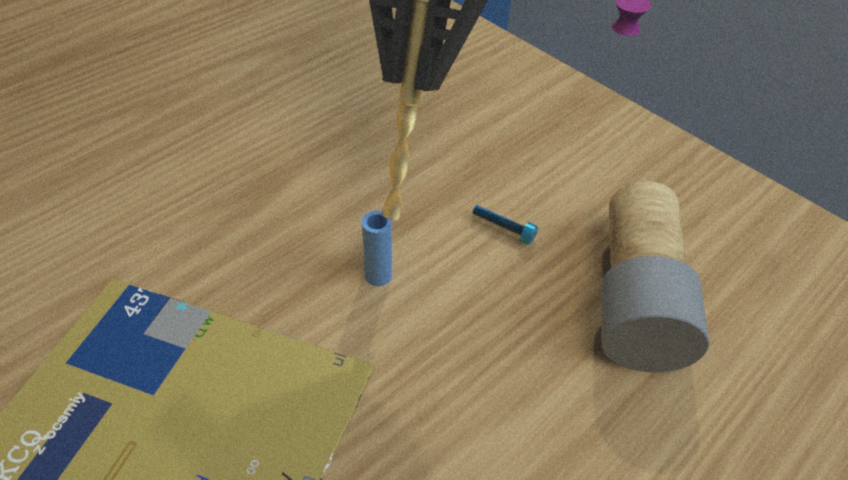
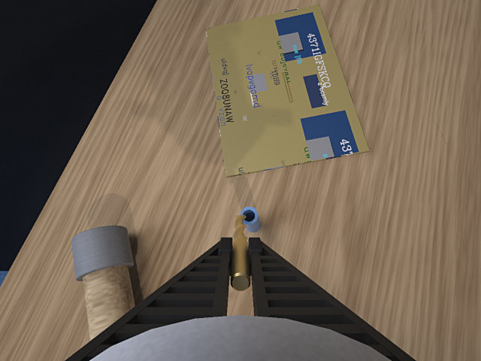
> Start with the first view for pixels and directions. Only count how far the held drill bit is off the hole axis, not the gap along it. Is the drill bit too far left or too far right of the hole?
right
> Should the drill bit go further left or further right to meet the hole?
left
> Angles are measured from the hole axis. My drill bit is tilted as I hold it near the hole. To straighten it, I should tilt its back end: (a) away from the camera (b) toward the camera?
b
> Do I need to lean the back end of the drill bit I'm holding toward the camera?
Yes.
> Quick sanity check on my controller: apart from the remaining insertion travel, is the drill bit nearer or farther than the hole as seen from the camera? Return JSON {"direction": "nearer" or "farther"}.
{"direction": "nearer"}
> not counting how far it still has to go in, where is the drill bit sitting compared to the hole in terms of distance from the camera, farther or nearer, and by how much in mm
nearer, 1.1 mm
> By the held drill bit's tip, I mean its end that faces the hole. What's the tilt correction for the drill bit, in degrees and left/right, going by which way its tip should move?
9° right
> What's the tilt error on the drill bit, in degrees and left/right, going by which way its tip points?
9° left
